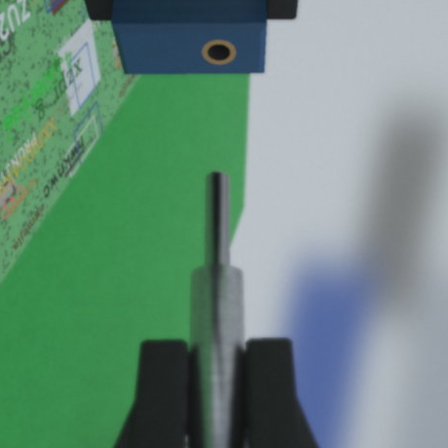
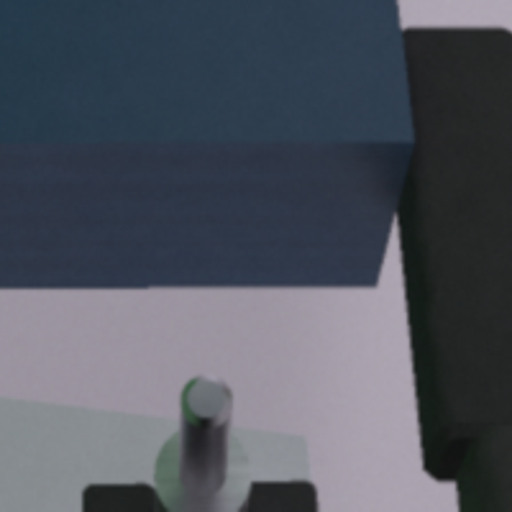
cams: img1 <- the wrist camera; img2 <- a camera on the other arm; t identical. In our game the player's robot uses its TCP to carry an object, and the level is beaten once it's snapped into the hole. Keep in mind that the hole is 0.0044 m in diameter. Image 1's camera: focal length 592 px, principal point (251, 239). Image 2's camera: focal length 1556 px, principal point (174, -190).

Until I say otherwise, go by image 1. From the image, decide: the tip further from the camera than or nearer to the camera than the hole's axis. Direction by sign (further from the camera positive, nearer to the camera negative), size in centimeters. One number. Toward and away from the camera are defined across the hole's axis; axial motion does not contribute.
-0.2
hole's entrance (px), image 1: (219, 52)
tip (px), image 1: (217, 175)
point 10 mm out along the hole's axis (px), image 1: (219, 93)
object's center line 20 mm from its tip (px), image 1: (217, 286)
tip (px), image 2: (206, 398)
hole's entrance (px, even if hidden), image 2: (218, 200)
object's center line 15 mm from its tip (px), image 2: (203, 462)
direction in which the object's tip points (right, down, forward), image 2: [0.00, -0.64, -0.77]
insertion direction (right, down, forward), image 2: [0.00, -0.64, -0.77]
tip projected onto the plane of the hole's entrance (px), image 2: (215, 231)
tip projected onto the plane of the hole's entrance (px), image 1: (217, 44)
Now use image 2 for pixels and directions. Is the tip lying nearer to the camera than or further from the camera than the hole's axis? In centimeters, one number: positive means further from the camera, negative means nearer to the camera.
-0.2
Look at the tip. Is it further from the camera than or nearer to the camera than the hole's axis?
nearer
